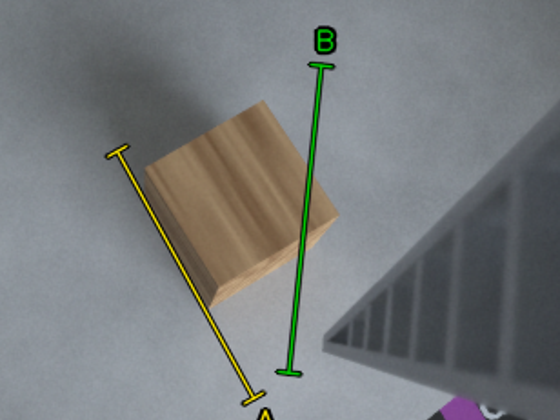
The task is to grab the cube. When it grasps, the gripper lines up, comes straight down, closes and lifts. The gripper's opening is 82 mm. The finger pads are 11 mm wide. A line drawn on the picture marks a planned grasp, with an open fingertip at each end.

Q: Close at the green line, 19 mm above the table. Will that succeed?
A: No
